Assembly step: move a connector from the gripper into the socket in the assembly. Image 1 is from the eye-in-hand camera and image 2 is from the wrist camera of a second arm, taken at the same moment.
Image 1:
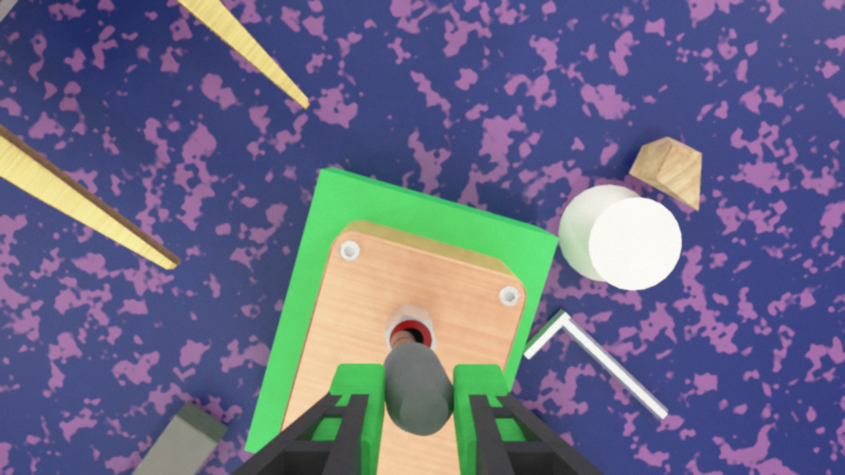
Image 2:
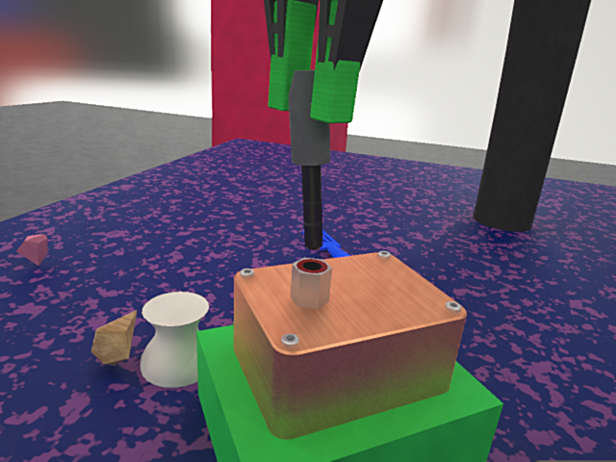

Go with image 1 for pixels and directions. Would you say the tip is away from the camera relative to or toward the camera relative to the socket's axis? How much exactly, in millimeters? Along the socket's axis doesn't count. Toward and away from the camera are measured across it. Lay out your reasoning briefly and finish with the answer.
Image 1: tip at x=402, y=342, socket at x=410, y=340
Image 2: tip at x=313, y=247, socket at x=312, y=266
Let g be the gap along the axis, d the offset away from image 1's camera, and s the offset to the right in image 1
s ≈ -2.0 mm
In image 1 it looks 0.6 mm out along the axis: 0.27 g + 0.96 d + 0.02 s = 0.6
In image 2 it looks 6.4 mm out along the axis: 0.9 g + 0.3 d + 0.33 s = 6.4
Solving: g = 8.4 mm, d = -1.7 mm
So: Toward, 1.7 mm
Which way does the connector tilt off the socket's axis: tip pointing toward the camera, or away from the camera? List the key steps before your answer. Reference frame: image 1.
Tip at x=402, y=342
50 mm back along its center line: x=420, y=399
If it were straight, that would be at x=401, y=421
The difference has a component of 21.3 px toward the camera
At about 5.47 px/mm, that's 21.3 / 5.47 = 3.9 mm
Its back end leans asin(3.9 / 50) = 4° that way, so its tip points away from the camera
So: Away
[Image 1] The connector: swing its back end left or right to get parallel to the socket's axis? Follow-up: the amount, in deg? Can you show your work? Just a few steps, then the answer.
Tip at x=402, y=342
50 mm back along its center line: x=420, y=399
If it were straight, that would be at x=401, y=421
The difference has a component of 19.2 px right
At about 5.69 px/mm, that's 19.2 / 5.69 = 3.4 mm
Its back end leans asin(3.4 / 50) = 4° that way, so its tip points left
So: Left, 4 degrees
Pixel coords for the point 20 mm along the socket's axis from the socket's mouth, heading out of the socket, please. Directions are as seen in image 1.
x=411, y=363
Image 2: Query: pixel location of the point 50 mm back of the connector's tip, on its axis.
x=308, y=95
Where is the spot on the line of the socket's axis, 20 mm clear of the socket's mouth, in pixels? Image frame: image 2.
x=316, y=213
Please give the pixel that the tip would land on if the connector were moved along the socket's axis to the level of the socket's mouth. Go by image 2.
x=312, y=269
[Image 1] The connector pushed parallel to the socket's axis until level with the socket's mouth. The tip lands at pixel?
x=403, y=333
